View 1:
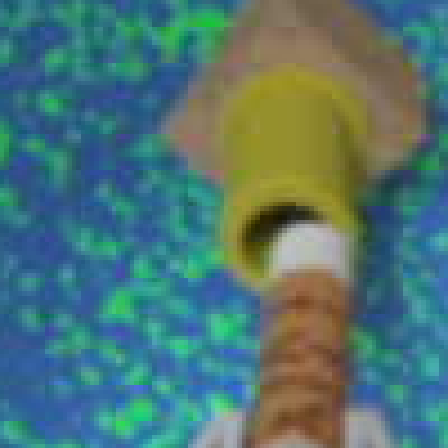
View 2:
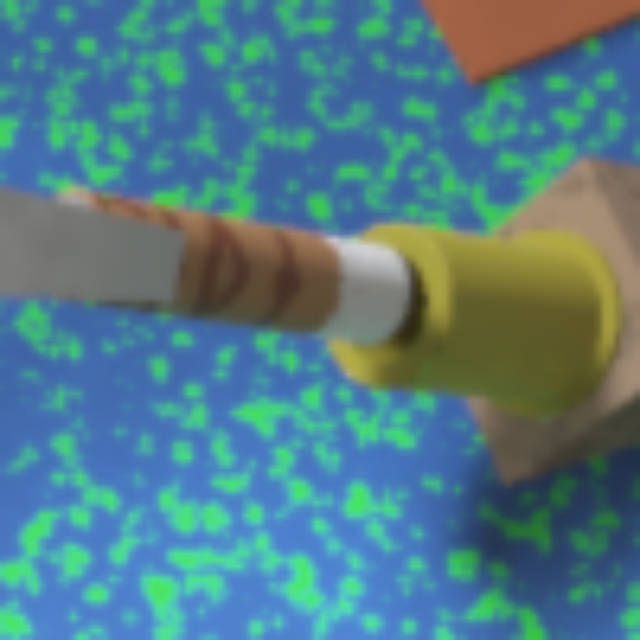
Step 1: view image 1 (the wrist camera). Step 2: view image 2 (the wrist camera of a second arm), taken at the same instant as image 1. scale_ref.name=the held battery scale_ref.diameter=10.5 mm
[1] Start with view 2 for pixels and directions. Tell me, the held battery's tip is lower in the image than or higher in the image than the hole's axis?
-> Higher
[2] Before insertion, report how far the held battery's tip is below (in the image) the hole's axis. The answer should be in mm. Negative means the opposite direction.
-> -1
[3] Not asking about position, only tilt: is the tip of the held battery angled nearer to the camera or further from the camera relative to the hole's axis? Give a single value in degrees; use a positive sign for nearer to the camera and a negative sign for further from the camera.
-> +2.1
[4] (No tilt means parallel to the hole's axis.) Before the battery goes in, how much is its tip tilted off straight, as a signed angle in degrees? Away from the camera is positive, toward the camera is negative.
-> -2.1°
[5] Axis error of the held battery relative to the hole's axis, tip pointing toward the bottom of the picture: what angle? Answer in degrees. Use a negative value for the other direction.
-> +1.9
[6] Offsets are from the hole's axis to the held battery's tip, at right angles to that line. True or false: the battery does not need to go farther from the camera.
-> False
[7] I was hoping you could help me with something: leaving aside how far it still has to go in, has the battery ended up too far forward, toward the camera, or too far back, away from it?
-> forward
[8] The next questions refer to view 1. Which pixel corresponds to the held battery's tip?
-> (312, 258)
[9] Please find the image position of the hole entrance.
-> (286, 242)
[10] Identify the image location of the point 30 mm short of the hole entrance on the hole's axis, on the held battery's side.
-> (281, 381)
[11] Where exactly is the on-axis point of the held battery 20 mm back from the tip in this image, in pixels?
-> (304, 347)
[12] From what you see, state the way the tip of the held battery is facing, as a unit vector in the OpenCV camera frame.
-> [0.00, -0.49, 0.87]
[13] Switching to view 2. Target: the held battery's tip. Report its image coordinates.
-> (374, 295)
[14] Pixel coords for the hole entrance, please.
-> (384, 307)
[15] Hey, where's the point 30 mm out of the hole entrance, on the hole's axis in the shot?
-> (195, 286)
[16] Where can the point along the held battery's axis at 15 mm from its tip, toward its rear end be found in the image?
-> (277, 279)
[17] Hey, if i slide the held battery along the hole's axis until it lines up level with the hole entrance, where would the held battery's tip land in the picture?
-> (410, 299)
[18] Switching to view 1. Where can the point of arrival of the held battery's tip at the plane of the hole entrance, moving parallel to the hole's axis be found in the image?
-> (312, 232)
